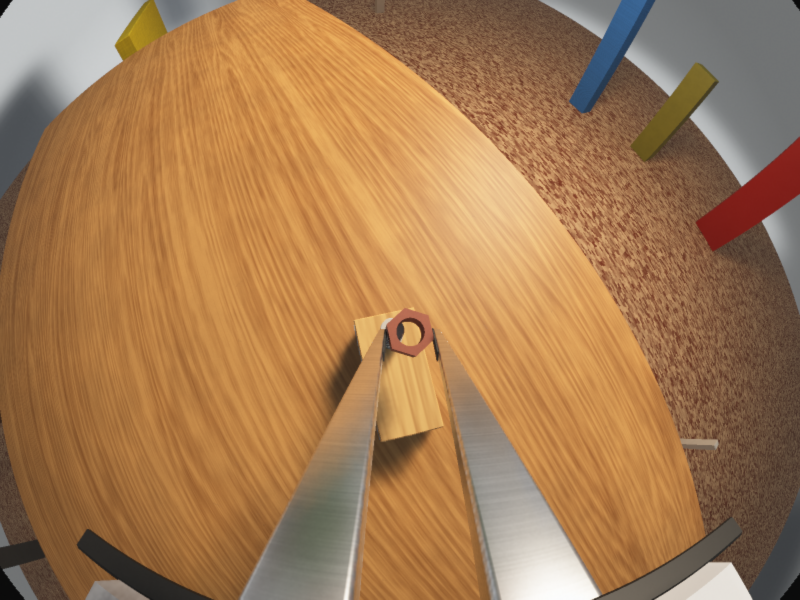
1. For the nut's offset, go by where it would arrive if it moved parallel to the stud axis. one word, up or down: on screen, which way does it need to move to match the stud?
up
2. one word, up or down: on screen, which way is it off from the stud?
down
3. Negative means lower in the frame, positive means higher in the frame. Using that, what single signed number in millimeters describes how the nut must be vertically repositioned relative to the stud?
+3.1 mm
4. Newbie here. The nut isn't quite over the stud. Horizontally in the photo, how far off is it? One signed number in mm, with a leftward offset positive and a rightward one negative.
-7.3 mm
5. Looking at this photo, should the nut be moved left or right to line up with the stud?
It should be moved left.
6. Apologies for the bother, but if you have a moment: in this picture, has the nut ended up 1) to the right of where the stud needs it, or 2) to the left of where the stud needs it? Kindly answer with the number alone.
1
